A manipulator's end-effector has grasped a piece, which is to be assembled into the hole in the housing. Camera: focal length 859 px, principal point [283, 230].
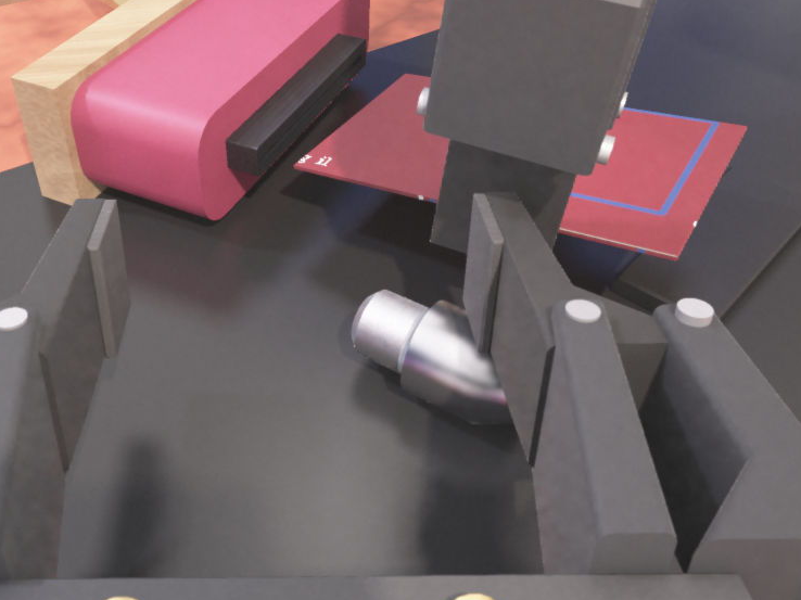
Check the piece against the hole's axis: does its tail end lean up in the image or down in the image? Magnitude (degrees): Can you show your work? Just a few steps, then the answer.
Tip at [353, 117]
50 mm back along its center line: [542, 153]
If it were straight, that would be at [548, 165]
The difference has a component of 10.0 px up in the image
At about 4.42 px/mm, that's 10.0 / 4.42 = 2.3 mm
Its tail end leans asin(2.3 / 50) = 3° that way, so its tip points down in the image
=> Up, 3°
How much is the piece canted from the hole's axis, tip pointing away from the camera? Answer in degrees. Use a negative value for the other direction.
10
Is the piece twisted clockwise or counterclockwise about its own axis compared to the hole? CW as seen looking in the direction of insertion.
Clockwise
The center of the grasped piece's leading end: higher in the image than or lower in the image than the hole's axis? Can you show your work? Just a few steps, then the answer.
Tip at [353, 117], hole at [316, 102]
Gap along the axis ≈ 10.5 mm
Pushed straight in, it lands at [316, 108]
Its miss has a component of 5.5 px down in the image
Scale that way ≈ 3.88 px/mm
Offset = 5.5 / 3.88 = 1.4 mm
=> Lower
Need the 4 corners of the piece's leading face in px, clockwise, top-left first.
[296, 162], [402, 75], [402, 78], [296, 165]
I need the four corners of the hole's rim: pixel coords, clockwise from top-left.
[359, 55], [359, 60], [266, 157], [266, 151]
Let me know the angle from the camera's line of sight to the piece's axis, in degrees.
60°
